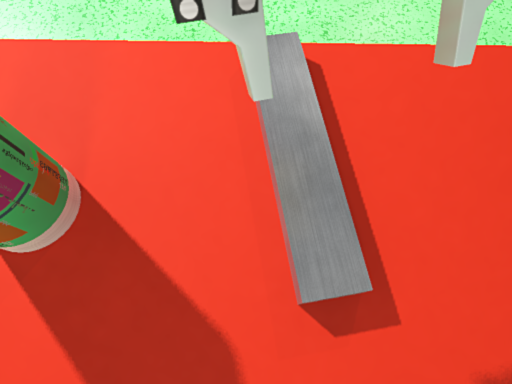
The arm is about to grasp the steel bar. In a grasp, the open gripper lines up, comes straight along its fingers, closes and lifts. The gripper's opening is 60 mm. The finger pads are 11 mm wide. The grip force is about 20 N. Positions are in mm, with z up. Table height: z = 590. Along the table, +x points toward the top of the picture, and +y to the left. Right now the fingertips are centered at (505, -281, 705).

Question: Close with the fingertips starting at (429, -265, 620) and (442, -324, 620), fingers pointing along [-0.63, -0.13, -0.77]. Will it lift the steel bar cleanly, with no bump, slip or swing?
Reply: No.
